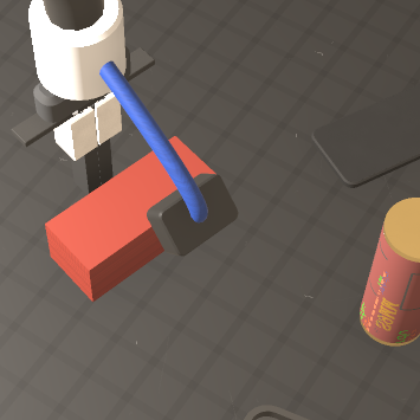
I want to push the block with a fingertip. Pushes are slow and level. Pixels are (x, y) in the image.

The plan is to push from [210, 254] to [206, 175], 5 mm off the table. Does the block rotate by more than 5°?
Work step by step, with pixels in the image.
In the image, it goes mostly up.
The center of mass is at [134, 217]. Projected to the push's height, it's at [135, 230].
The push's line passes right of the center of mass.
Pushing up, right of the center of mass, turns it counterclockwise.
Answer: Yes
